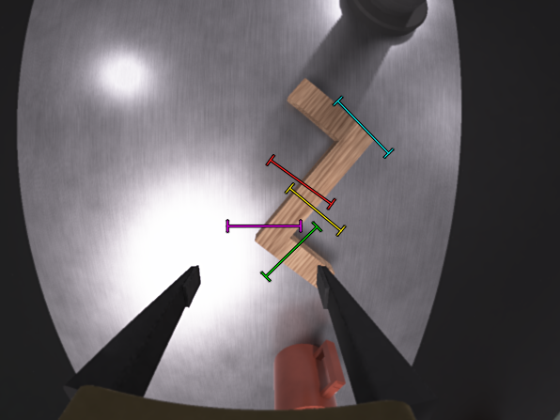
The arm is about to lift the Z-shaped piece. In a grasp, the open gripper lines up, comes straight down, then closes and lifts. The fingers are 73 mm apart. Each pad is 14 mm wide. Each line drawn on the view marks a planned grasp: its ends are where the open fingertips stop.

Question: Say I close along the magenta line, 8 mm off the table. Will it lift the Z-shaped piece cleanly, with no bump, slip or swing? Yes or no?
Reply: Yes
